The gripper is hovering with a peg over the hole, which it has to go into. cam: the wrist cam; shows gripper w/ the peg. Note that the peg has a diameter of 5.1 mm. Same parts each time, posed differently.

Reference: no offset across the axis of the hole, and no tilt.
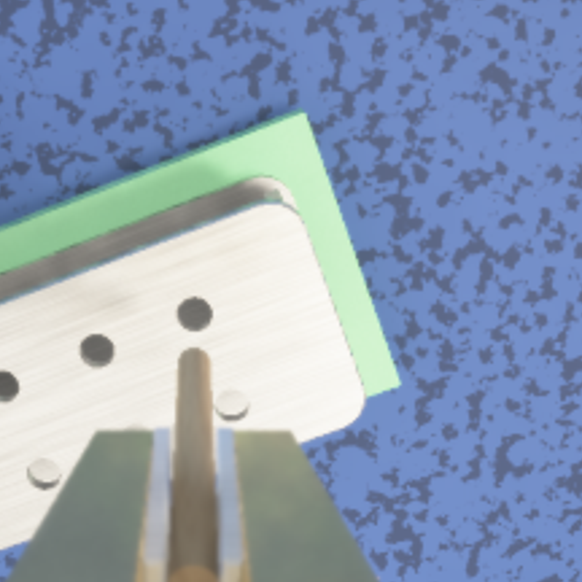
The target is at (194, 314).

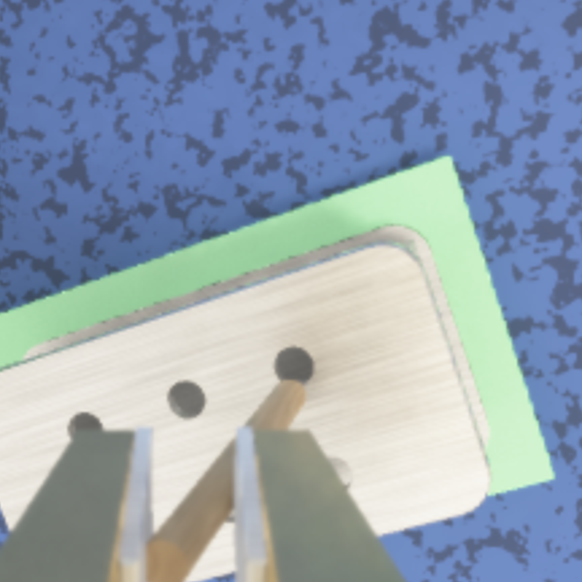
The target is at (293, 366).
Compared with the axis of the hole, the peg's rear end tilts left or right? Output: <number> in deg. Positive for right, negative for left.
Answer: -1
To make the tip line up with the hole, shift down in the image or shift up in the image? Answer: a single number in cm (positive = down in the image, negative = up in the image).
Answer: -0.34
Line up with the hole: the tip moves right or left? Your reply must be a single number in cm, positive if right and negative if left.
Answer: -0.02
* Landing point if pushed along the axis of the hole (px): (294, 387)
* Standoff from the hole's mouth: 0.46 cm

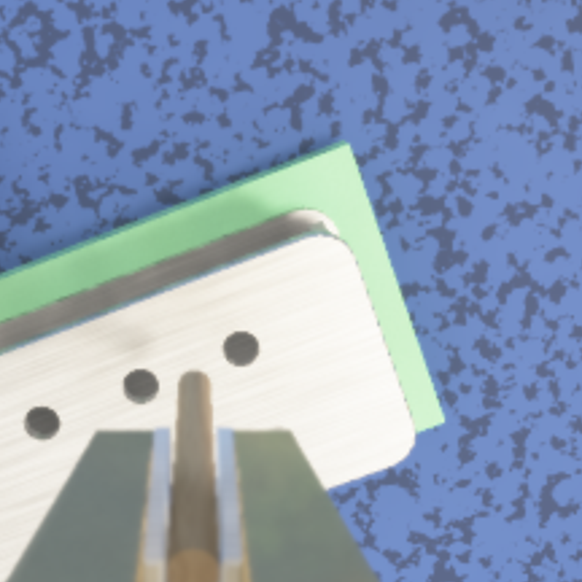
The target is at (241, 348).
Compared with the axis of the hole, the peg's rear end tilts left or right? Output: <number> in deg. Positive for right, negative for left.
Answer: 0
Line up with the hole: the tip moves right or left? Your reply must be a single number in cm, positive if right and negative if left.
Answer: +0.78
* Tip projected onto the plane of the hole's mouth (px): (194, 350)
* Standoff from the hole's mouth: 1.88 cm

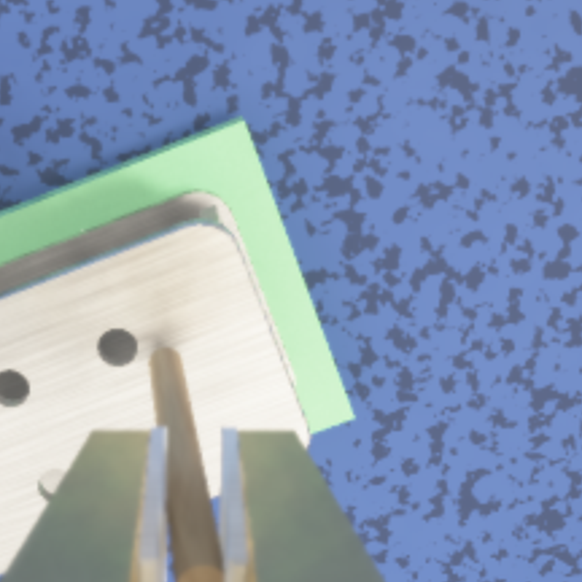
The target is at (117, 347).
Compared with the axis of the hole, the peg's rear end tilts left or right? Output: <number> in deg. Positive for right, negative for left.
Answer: +4
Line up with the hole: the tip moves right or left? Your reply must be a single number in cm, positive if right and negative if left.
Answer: -0.75
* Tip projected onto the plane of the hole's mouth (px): (165, 351)
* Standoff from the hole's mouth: 0.54 cm
